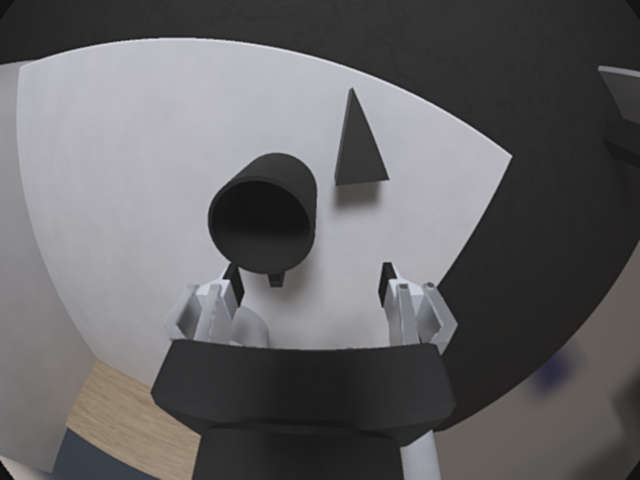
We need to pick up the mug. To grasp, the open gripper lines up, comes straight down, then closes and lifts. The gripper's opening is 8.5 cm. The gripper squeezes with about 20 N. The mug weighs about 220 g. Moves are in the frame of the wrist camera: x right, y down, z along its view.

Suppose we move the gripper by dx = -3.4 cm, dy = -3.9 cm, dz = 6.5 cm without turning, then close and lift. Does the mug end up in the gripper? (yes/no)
no
